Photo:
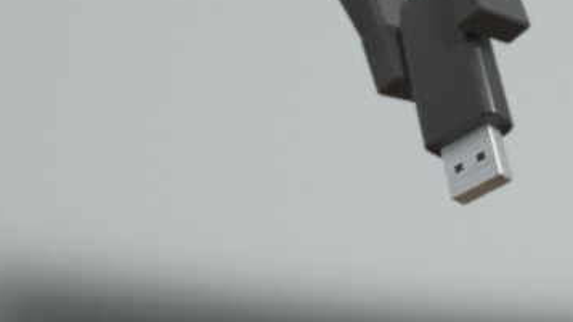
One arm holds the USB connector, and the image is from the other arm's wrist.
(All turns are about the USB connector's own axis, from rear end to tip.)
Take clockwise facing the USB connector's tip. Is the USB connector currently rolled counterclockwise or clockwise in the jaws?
Clockwise
